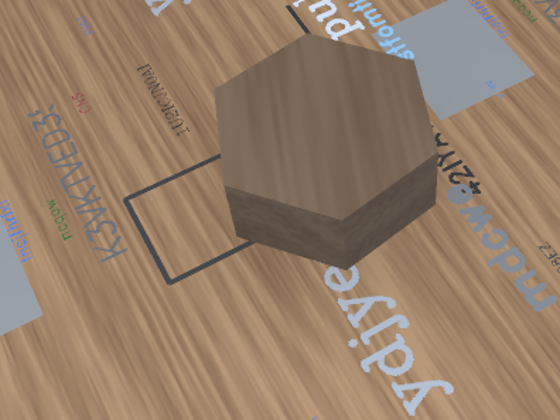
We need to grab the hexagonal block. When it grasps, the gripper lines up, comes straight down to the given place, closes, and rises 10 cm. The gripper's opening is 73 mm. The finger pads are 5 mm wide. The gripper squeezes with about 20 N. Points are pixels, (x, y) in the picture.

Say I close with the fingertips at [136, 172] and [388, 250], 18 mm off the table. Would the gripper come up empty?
Yes
